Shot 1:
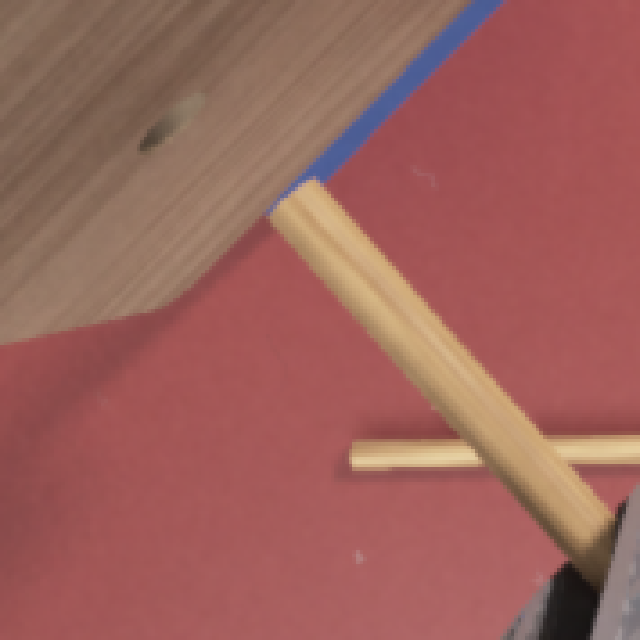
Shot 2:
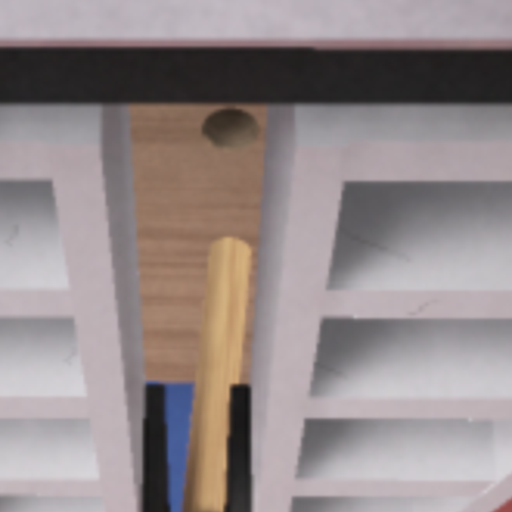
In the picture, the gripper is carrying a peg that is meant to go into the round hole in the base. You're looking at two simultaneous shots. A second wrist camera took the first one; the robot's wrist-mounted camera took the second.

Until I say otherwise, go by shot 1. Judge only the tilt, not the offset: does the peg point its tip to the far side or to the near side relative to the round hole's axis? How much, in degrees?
near side, 0.7°

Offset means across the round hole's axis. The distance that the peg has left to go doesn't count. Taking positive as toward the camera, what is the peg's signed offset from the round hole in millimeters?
-10.7 mm

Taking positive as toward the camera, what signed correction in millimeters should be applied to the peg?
+10.7 mm

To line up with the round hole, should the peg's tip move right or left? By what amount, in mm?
left, 2.4 mm

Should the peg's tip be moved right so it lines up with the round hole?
no

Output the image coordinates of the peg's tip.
(292, 199)

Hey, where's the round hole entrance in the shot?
(172, 124)

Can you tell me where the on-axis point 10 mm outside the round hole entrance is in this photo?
(268, 220)

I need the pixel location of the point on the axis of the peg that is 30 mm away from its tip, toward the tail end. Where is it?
(539, 478)

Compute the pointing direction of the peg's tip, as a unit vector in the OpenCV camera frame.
[-0.66, -0.75, 0.02]

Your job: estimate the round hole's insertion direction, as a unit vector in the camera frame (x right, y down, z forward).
[-0.71, -0.71, 0.02]

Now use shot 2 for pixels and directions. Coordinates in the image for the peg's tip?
(230, 251)

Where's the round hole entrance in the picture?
(230, 130)

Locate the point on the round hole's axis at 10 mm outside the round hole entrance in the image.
(228, 199)

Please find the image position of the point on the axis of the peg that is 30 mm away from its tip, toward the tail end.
(208, 471)

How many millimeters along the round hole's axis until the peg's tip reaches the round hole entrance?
8.2 mm

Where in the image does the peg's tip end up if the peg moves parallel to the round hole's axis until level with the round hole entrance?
(231, 197)

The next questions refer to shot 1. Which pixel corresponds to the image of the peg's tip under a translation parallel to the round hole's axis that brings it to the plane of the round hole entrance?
(221, 127)

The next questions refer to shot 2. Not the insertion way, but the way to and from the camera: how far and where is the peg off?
10.9 mm too far from the camera

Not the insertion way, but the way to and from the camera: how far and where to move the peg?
10.9 mm closer to the camera
